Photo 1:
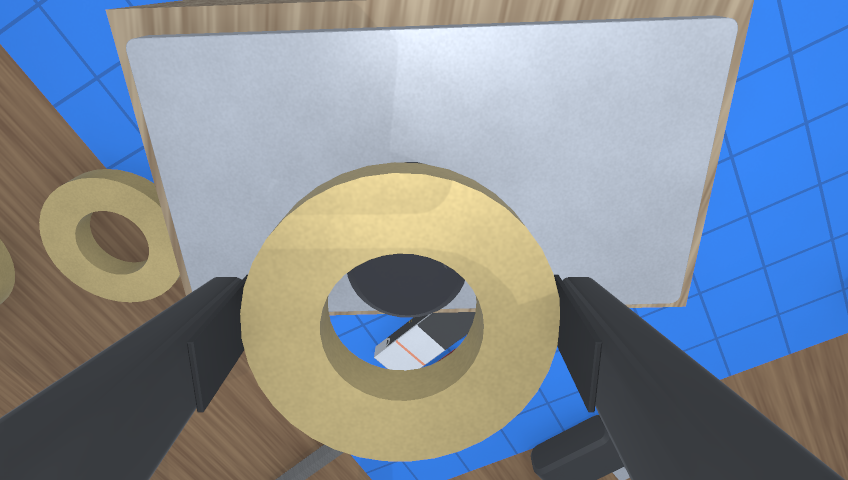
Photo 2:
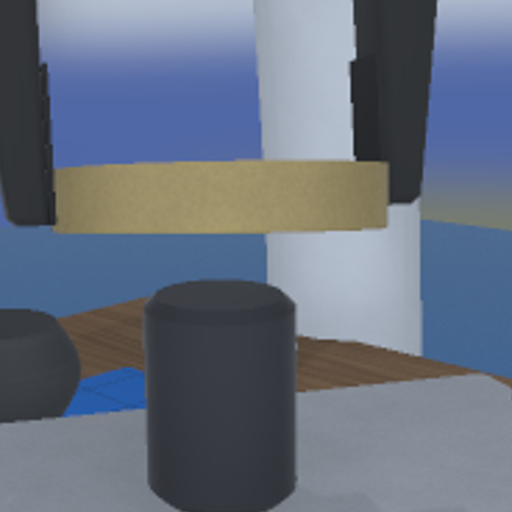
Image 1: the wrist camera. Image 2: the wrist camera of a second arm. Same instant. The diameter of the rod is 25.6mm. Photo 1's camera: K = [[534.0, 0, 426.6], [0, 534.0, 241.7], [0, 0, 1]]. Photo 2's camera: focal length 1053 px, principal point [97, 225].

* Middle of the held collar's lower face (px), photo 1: [402, 305]
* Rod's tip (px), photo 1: [406, 272]
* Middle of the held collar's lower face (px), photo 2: [217, 229]
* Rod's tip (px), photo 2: [218, 294]
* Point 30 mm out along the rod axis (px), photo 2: [215, 114]
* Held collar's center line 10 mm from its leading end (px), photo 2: [216, 168]
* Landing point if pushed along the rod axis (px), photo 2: [218, 295]
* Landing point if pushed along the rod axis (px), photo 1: [405, 275]
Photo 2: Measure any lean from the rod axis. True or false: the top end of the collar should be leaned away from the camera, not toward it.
False
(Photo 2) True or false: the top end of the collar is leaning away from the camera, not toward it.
True
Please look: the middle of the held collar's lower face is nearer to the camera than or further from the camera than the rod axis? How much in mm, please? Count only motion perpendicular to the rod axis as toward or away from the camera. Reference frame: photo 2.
1 mm nearer
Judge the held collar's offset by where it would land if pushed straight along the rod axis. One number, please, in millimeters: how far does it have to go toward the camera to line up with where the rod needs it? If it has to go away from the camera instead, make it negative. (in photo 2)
-1 mm
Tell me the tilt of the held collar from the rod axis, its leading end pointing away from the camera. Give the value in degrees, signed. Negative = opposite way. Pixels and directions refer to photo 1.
9
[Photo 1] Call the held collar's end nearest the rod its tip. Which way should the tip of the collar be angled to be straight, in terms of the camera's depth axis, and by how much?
Toward the camera, 9°
